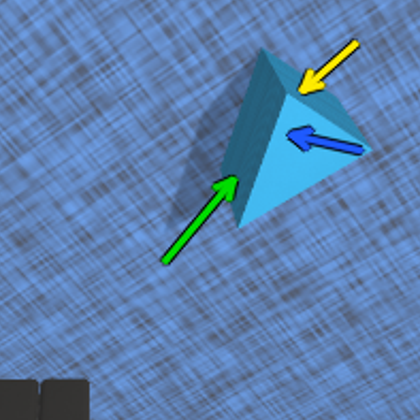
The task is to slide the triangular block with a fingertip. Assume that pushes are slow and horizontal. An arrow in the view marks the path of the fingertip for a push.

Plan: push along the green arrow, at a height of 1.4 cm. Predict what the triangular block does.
It slides along with almost no turn.
